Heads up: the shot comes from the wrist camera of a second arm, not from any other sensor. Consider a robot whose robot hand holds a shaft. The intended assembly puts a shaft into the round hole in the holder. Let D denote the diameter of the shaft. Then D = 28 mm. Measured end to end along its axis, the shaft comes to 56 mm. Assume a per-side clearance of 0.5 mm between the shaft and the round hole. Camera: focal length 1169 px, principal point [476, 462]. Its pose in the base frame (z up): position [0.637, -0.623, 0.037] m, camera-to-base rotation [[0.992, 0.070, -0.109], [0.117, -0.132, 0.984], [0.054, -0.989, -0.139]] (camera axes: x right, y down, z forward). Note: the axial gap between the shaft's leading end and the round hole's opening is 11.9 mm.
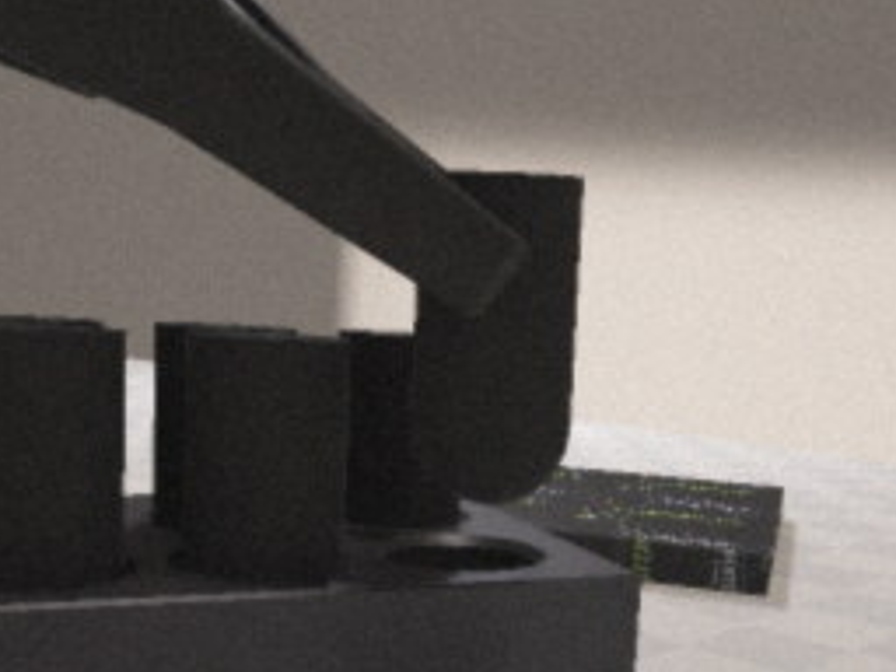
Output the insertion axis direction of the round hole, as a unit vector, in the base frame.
[0.00, 0.00, -1.00]
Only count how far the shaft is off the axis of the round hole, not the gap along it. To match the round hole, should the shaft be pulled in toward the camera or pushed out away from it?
Pushed out
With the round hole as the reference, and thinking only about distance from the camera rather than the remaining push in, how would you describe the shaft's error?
Closer to the camera than the target
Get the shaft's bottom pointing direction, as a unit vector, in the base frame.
[0.01, 0.06, -1.00]
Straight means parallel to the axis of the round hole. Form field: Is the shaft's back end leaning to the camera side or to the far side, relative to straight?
The back end leans 3° to the camera side.
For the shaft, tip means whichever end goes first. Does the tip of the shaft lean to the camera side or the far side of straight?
It leans to the far side, by 3°.
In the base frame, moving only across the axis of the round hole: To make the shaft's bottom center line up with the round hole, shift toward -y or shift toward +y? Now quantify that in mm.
Hard to tell from this view: probably between 2.0 mm +y and 14.0 mm +y. A closer look or another angle would help.
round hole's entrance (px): [460, 551]
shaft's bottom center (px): [488, 501]
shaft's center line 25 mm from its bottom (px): [493, 361]
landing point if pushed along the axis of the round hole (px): [484, 566]
